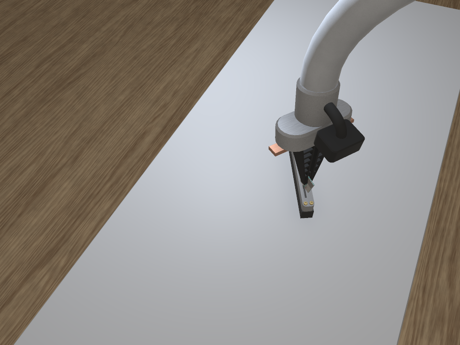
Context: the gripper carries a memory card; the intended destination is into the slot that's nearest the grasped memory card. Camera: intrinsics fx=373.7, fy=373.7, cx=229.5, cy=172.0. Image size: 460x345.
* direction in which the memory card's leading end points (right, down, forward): [-0.09, 0.41, 0.91]
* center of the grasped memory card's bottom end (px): [304, 186]
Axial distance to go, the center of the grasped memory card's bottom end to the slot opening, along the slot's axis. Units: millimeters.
Can't tell exactly at this size: about 0 to 43 mm. A closer look would settle it.
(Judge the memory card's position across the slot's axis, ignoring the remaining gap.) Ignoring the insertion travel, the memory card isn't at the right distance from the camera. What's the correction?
Move it farther from the camera.
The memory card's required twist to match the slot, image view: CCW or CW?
CW
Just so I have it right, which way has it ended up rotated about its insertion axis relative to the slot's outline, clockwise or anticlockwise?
Anticlockwise
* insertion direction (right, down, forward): [0.05, 0.56, 0.82]
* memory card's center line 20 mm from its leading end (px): [307, 181]
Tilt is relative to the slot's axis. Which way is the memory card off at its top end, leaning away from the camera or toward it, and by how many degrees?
Toward the camera, 8°
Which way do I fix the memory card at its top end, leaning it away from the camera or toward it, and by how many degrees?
Away from the camera, 8°
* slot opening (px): [304, 191]
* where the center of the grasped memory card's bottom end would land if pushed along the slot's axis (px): [303, 193]
